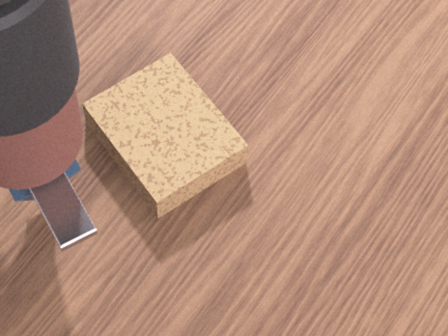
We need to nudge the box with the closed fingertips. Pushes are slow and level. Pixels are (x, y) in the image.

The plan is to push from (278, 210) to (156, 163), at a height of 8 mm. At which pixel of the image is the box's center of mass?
(164, 133)

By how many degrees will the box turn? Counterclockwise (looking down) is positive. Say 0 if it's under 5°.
-17
